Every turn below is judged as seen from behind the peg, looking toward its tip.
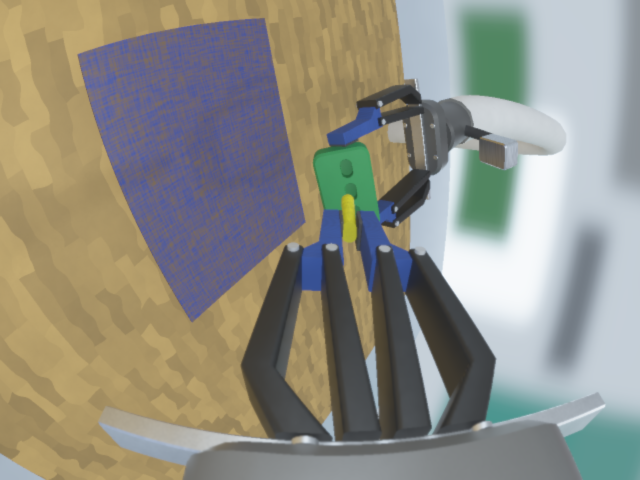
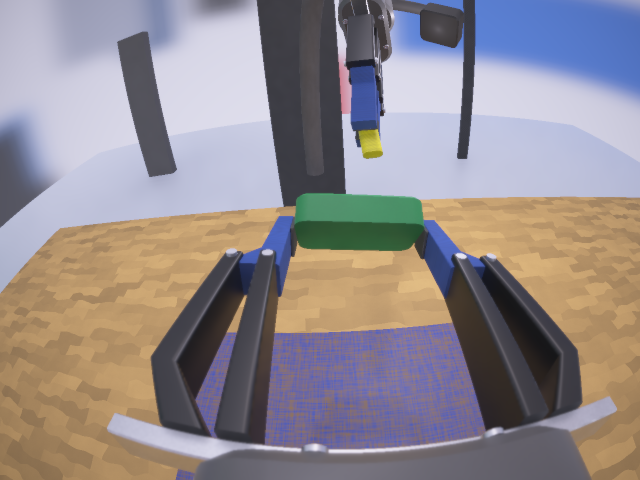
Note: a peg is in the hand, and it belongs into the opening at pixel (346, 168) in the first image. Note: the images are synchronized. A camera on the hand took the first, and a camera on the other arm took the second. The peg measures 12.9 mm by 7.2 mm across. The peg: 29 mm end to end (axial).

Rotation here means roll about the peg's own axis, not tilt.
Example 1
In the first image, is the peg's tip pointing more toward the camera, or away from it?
away
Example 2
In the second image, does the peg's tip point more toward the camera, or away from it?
toward
